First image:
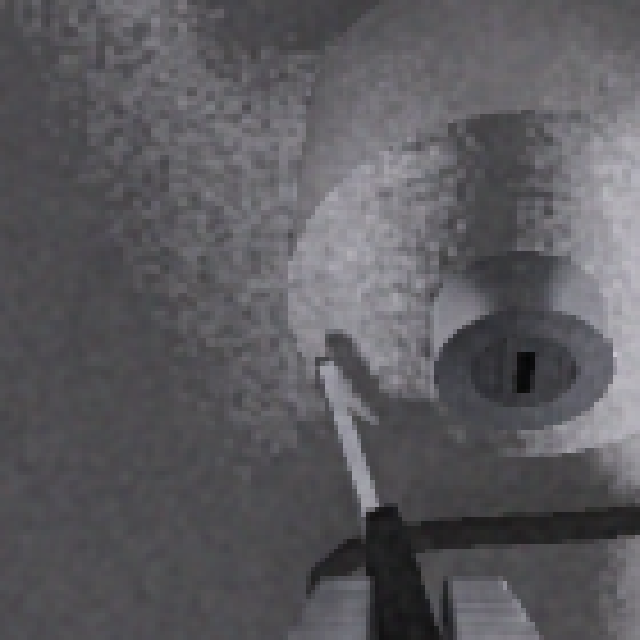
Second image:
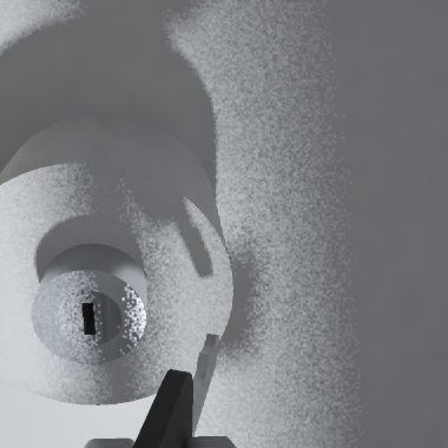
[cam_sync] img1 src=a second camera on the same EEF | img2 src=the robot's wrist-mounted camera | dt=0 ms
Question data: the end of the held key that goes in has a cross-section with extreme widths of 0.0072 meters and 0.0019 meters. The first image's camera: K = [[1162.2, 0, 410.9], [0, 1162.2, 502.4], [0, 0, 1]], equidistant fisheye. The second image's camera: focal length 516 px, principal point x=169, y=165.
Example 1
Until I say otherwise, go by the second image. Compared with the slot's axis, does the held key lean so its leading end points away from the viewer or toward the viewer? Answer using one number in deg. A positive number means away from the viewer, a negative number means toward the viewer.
+7
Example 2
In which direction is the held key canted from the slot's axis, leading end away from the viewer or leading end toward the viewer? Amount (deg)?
away, 7°
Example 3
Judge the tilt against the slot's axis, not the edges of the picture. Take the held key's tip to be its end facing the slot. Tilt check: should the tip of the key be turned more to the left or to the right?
left
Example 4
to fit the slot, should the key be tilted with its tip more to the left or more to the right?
left
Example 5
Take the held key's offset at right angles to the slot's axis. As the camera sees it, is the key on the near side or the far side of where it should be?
the far side
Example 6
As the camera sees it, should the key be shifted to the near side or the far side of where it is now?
the near side
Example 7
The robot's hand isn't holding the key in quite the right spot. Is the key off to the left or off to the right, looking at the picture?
It's off to the right.
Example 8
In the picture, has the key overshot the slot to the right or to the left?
It has overshot to the right.
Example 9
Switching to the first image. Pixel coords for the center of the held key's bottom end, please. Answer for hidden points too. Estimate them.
x=321, y=361
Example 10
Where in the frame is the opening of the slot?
x=524, y=372
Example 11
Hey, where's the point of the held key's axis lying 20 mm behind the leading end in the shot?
x=364, y=502
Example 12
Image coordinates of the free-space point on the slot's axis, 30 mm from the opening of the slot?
x=540, y=579
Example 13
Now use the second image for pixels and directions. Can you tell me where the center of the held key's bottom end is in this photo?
x=214, y=339
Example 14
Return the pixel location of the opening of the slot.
x=88, y=318
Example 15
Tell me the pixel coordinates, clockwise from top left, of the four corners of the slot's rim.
x=81, y=302, x=93, y=302, x=95, y=334, x=84, y=334
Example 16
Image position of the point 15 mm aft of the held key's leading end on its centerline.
x=198, y=387
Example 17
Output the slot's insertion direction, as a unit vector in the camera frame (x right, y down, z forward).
[-0.02, -0.36, 0.93]
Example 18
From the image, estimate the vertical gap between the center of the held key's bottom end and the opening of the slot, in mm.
1.9 mm
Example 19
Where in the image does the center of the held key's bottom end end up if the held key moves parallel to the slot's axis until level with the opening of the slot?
x=213, y=333
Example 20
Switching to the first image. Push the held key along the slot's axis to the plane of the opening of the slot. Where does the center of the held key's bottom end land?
x=322, y=350
